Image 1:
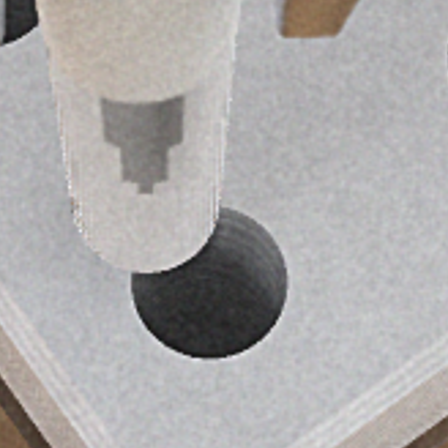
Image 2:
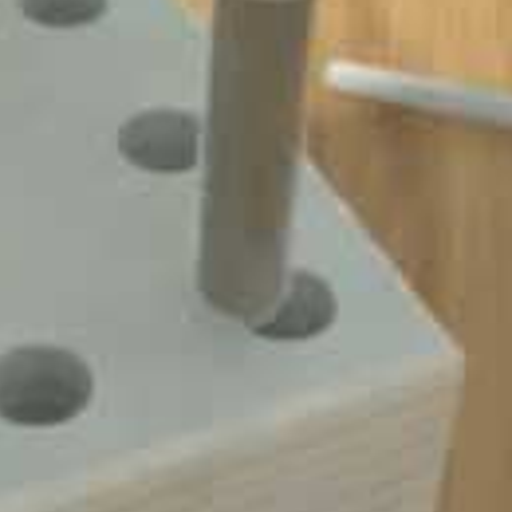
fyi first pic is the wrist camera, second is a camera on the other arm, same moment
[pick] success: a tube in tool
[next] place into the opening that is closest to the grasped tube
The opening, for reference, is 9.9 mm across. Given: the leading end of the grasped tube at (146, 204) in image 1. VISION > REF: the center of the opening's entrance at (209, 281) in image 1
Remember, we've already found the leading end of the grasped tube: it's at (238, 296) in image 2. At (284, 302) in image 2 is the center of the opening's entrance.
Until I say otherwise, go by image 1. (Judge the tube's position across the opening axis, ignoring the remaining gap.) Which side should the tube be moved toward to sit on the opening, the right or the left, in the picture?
right
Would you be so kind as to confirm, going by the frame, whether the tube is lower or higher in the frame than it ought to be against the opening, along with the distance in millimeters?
Higher, 4 mm
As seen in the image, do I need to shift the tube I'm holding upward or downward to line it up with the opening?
downward
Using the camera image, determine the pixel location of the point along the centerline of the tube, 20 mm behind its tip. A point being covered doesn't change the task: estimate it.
(142, 111)
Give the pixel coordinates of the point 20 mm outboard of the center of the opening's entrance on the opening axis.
(215, 204)
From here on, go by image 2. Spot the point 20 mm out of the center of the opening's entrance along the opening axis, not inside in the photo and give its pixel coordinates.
(302, 139)
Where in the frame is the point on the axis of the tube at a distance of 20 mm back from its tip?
(253, 127)
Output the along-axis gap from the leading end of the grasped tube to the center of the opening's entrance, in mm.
4
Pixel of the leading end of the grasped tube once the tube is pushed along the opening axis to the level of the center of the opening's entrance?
(235, 326)
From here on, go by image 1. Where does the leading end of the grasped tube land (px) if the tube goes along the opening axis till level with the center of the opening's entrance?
(146, 219)
